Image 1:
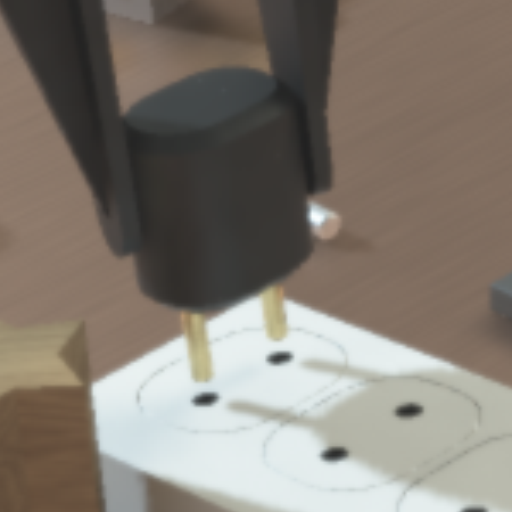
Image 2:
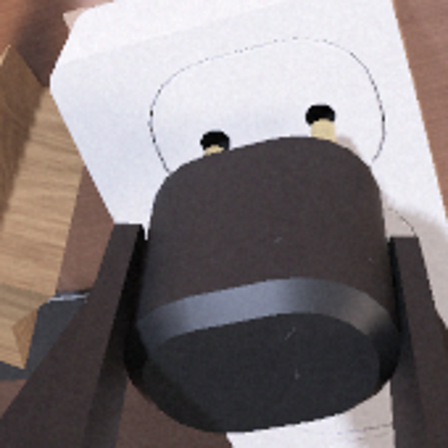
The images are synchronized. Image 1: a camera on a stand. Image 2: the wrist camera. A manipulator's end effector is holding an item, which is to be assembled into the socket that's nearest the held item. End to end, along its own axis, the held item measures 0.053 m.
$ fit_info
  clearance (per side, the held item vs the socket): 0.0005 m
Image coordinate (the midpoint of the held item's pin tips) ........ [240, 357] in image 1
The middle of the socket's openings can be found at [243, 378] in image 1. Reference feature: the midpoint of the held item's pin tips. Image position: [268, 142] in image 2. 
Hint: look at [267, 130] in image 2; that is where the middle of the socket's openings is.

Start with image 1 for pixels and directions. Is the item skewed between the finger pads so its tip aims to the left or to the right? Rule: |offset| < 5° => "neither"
neither
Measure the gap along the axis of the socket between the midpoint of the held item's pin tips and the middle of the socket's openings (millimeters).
4 mm
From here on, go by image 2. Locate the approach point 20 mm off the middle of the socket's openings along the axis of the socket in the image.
[265, 200]
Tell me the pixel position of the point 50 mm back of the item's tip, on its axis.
[260, 361]
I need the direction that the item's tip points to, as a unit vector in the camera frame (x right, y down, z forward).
[0.04, -0.48, 0.88]
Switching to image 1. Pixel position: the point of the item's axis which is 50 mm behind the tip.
[203, 113]
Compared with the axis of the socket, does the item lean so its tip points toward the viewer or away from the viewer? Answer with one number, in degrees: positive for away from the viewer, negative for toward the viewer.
0
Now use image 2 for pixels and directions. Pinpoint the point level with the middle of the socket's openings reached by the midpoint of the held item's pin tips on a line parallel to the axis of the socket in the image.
[269, 128]
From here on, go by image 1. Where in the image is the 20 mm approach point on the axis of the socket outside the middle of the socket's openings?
[229, 284]
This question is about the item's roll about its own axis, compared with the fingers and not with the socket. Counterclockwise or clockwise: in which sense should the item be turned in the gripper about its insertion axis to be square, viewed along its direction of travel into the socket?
Clockwise
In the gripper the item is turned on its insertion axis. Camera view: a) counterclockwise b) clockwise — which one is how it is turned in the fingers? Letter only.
a
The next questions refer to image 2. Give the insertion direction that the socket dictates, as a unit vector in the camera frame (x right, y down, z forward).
[0.03, -0.48, 0.87]
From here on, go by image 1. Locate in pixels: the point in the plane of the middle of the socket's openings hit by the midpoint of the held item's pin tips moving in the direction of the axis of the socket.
[243, 377]
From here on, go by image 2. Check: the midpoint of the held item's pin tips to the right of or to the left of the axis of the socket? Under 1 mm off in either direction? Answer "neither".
neither
